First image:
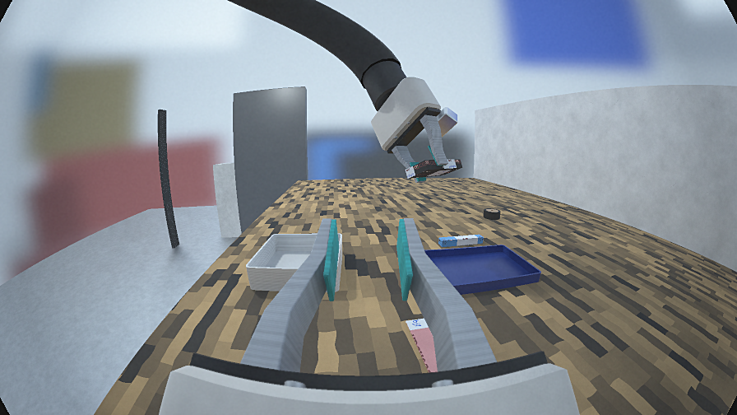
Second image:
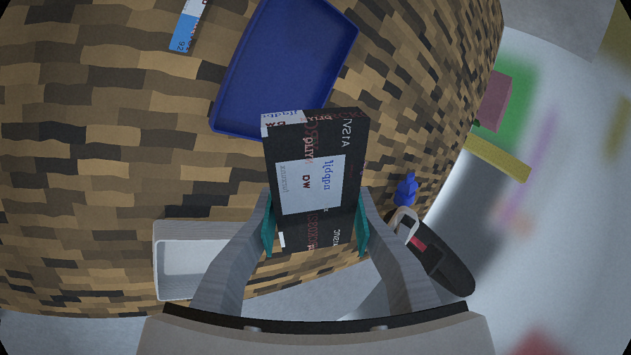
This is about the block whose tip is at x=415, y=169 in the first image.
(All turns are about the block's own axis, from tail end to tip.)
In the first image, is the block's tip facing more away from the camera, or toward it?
toward
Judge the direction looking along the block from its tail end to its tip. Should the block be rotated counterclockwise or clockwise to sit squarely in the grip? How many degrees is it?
12 deg clockwise
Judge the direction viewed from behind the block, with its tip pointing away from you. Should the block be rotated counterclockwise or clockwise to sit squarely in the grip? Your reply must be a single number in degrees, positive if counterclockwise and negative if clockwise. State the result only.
-12
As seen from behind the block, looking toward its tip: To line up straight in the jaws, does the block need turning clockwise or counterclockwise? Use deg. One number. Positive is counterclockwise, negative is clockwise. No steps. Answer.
-12
